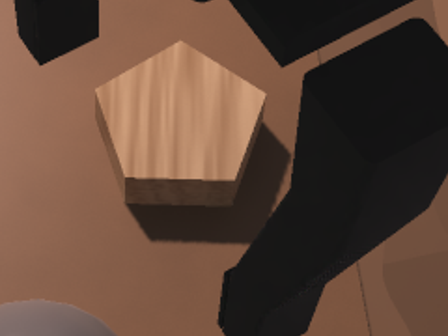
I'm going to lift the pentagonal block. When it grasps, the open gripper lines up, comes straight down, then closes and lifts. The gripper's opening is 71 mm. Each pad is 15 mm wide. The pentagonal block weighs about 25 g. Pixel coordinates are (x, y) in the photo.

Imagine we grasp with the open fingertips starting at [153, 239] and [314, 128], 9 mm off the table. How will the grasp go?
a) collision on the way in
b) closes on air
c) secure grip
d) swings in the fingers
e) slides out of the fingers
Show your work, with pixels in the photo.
Way in: clear.
The fingers overlap it by 9 mm from their tips.
They meet a corner or a slope.
That's too steep for friction to hold.
Answer: e
